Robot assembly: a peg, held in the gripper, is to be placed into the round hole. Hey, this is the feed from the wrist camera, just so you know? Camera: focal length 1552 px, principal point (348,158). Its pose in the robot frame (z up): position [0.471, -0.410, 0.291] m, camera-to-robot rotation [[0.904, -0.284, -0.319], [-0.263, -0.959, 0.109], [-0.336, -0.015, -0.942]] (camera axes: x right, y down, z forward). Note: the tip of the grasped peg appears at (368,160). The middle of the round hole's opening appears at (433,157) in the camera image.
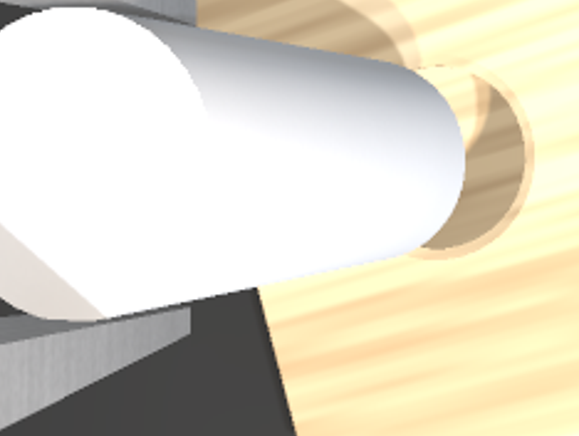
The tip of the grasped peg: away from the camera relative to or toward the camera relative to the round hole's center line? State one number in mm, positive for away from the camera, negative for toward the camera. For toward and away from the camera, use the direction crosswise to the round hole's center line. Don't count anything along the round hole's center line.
1.5
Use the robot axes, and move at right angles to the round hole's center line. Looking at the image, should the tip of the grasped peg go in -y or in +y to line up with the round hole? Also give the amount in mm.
+y, 0.6 mm
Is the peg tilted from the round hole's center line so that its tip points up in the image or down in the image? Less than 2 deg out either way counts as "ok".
ok
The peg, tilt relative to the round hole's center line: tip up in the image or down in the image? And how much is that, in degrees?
up, 1 deg
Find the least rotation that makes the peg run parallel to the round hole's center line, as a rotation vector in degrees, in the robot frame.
[-1, 0, 0]
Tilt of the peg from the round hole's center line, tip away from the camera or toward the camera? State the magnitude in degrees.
0 deg
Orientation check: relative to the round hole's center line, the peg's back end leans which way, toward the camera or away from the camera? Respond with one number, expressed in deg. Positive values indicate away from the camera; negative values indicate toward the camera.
0
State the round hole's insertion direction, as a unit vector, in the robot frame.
[0.00, 0.00, -1.00]
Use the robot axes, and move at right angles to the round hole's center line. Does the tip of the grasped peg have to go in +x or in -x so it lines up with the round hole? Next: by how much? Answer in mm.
+x, 1.7 mm
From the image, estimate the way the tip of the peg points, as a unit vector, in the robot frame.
[0.00, 0.02, -1.00]
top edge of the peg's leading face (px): (372,60)
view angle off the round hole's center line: 17 deg
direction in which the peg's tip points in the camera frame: [0.33, 0.00, 0.94]
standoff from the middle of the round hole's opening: 31.0 mm
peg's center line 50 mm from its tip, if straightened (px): (239,155)
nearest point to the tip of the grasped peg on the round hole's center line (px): (377,153)
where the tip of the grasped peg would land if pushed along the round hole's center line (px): (425,163)
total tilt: 1 deg
